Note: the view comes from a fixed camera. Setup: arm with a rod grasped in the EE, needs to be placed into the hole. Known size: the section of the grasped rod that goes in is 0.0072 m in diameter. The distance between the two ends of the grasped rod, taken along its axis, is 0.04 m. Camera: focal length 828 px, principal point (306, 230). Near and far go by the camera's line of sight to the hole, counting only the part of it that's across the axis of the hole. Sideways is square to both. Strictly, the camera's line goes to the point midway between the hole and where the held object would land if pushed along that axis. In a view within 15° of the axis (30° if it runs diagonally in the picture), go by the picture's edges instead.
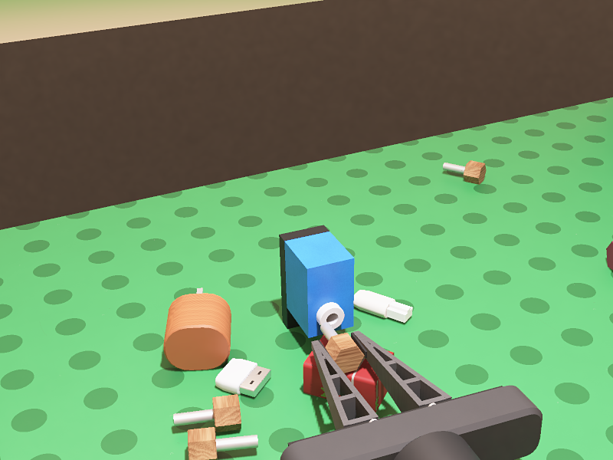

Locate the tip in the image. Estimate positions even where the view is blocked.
(325, 327)

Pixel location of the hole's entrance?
(332, 318)

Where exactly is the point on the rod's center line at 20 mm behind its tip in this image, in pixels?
(336, 343)

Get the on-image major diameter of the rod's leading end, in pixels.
11

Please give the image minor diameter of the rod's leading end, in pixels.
9

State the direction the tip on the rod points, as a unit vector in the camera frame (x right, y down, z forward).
[-0.34, -0.40, 0.85]

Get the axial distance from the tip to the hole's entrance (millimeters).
7.2

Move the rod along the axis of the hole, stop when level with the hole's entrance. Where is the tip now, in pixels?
(320, 321)

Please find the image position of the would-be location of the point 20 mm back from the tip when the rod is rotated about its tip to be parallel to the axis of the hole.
(338, 344)

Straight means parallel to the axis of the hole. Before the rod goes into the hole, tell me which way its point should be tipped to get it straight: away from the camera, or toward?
Toward

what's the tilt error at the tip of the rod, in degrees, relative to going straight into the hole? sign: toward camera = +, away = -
-3.4°

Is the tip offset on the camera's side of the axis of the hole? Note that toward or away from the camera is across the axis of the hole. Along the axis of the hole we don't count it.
Yes

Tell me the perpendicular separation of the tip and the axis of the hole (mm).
8.2
